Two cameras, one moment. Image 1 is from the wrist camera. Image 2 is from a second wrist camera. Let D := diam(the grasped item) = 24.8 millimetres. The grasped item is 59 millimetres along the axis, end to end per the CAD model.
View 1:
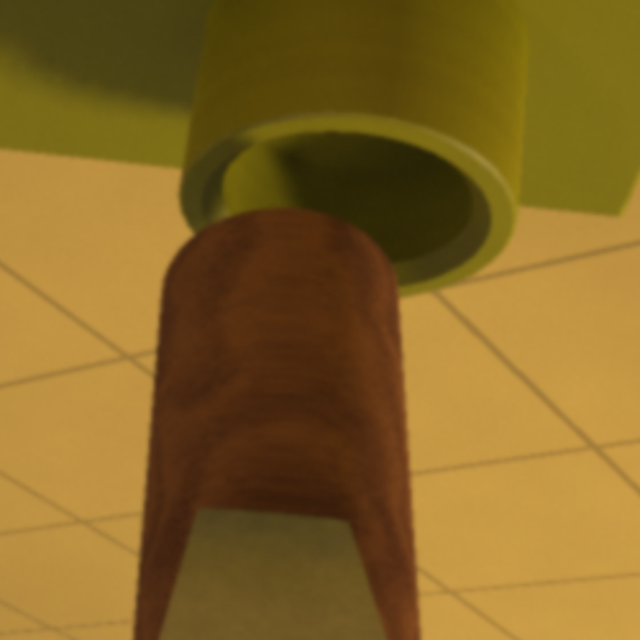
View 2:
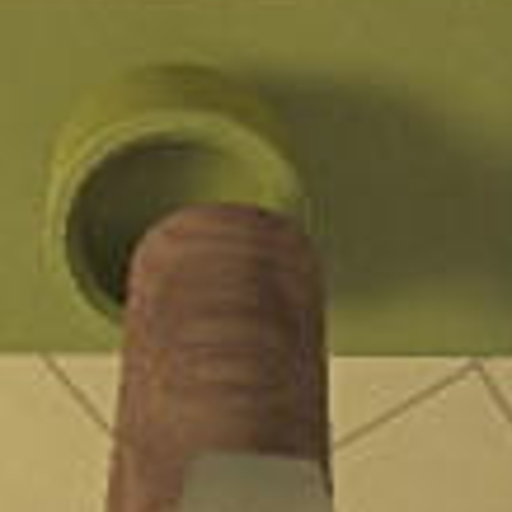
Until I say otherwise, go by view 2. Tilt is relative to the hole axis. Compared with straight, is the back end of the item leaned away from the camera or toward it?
Away from the camera
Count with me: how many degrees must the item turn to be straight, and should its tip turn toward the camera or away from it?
17 degrees, away from the camera.
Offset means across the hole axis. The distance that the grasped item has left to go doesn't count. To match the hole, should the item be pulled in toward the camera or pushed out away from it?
Pulled in
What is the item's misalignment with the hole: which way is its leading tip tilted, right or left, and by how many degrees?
Right, 8 degrees
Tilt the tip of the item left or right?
Left
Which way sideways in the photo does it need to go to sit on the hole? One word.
left
